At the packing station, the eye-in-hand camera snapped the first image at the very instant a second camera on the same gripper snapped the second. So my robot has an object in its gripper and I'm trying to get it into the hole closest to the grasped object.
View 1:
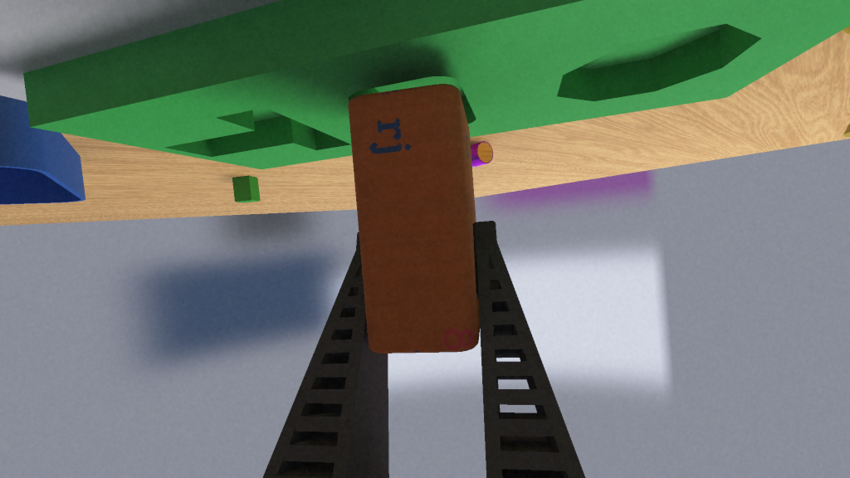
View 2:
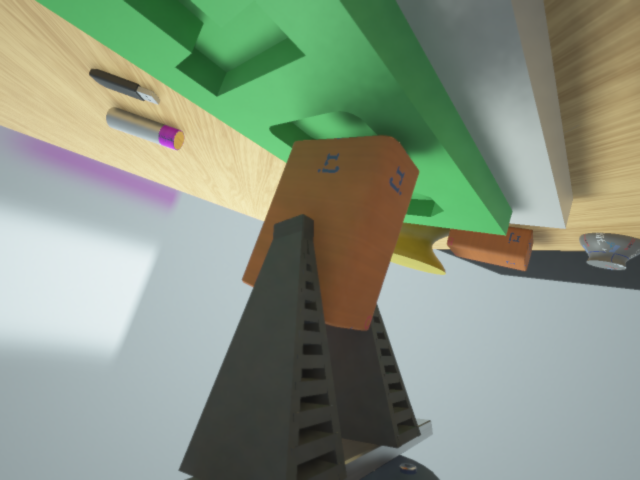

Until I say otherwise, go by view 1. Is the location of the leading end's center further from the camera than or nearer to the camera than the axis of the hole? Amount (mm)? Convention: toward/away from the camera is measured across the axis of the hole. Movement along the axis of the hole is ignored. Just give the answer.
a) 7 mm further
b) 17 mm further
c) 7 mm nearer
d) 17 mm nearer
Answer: d
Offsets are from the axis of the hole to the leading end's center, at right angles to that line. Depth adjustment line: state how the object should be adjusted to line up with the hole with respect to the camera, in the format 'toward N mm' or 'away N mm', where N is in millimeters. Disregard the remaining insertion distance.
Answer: away 17 mm
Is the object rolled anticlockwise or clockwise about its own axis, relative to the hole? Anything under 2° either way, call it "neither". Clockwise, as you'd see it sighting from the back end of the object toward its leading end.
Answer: clockwise
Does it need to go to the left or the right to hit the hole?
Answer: right
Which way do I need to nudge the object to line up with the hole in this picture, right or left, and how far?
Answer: Right, 1 mm
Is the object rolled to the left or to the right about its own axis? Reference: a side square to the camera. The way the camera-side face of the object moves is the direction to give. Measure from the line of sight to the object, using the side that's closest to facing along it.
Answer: left
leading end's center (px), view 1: (418, 117)
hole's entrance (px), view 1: (420, 111)
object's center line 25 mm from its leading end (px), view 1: (424, 200)
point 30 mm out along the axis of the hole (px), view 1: (429, 198)
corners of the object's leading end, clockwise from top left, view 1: (344, 97), (454, 81), (468, 130), (395, 139)
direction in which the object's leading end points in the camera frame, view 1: [-0.08, -1.00, -0.04]
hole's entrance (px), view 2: (325, 141)
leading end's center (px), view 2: (353, 156)
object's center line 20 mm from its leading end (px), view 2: (337, 201)
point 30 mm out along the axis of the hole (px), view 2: (303, 203)
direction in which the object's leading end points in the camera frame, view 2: [0.34, -0.94, 0.11]
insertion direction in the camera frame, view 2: [0.32, -0.94, 0.10]
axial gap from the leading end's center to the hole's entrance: 7 mm
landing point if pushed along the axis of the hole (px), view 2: (358, 141)
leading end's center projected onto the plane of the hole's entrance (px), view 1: (416, 94)
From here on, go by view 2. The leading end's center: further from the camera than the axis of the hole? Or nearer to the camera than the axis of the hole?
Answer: nearer
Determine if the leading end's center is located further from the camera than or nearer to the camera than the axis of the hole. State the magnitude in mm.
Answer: 10 mm nearer
